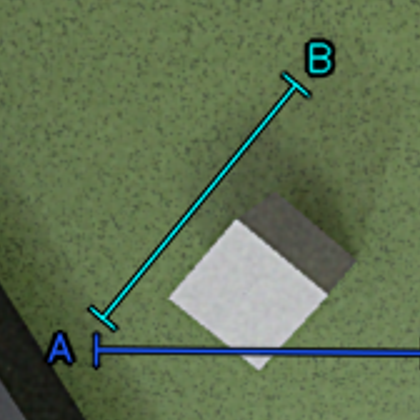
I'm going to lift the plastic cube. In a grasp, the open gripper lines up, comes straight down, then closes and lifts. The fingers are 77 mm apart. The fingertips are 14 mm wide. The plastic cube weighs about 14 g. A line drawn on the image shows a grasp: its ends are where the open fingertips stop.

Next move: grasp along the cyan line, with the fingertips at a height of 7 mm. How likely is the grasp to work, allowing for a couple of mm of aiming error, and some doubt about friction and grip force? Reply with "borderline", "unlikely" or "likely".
unlikely
